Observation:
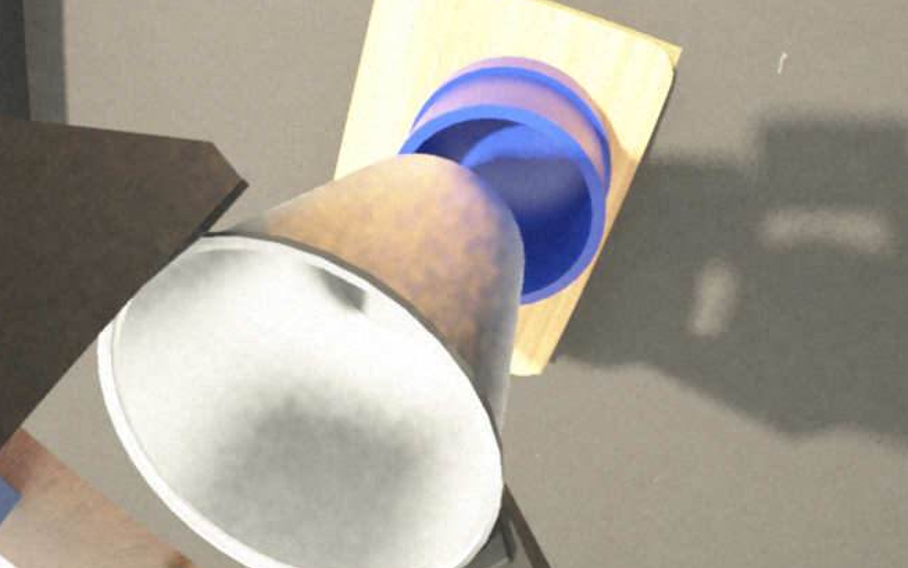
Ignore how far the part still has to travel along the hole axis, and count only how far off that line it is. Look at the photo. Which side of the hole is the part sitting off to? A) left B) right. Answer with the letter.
A
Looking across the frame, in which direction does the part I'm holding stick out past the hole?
To the left.
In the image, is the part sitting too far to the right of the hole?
No
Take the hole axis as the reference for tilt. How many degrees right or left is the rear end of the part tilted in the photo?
5° left.
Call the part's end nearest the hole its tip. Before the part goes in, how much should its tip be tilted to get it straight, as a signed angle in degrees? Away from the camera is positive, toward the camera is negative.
-4°
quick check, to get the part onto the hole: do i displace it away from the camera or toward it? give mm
toward the camera, 5 mm
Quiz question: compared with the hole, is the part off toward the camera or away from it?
Away from it
